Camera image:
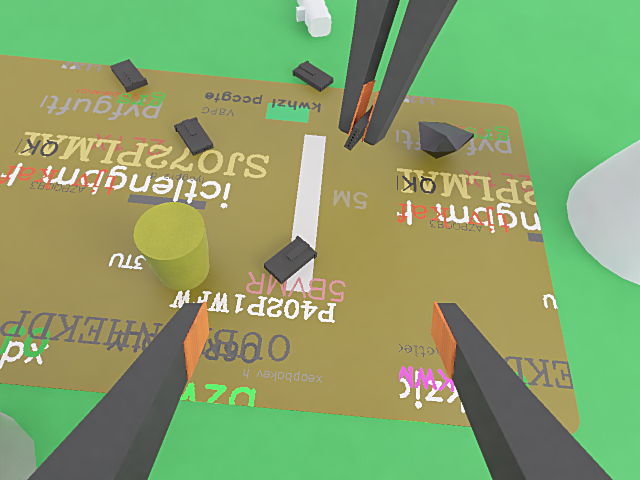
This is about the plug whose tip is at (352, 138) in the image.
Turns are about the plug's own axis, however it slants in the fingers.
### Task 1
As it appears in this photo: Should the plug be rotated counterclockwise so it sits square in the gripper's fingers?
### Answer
Yes
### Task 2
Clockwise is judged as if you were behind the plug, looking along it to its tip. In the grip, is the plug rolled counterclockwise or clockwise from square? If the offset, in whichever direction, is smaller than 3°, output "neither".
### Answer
Counterclockwise
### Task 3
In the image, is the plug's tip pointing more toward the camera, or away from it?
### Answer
Toward
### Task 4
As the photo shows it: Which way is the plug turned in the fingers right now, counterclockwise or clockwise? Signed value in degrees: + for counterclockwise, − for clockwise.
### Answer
-12
